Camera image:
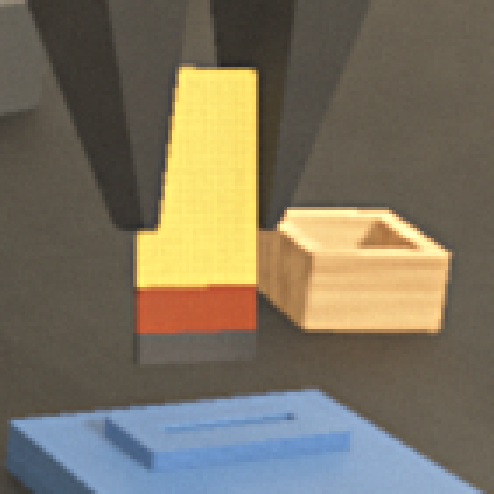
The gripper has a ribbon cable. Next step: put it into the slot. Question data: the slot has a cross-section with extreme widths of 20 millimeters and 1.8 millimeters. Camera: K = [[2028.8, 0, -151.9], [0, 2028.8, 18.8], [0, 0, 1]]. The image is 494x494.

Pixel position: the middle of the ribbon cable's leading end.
(196, 361)

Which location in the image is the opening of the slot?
(229, 422)

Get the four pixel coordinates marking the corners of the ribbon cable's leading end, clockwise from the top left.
(135, 364), (251, 358), (255, 358), (138, 364)

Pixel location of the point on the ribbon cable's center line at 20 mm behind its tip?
(197, 208)

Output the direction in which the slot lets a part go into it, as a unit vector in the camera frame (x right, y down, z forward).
[-0.08, 0.98, 0.20]

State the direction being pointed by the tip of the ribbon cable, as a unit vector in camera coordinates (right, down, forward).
[-0.01, 1.00, -0.05]

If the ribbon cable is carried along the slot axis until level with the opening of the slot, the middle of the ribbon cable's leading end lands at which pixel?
(189, 414)

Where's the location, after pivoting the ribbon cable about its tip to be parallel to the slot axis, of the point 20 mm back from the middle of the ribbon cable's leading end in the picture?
(213, 215)

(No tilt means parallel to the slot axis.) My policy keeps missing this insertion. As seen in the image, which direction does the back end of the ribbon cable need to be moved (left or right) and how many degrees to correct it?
Right, 7 degrees

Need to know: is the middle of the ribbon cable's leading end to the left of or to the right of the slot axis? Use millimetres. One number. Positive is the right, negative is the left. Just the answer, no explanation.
-5.1

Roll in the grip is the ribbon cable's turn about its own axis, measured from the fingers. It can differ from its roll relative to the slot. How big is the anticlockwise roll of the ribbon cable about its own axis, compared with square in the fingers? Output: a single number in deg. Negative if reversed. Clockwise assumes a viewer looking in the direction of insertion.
-5

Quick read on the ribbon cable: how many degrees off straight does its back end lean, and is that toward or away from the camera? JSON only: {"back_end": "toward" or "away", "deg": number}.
{"back_end": "away", "deg": 13}

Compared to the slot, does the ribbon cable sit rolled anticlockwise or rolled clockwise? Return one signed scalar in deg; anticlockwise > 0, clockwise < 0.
4
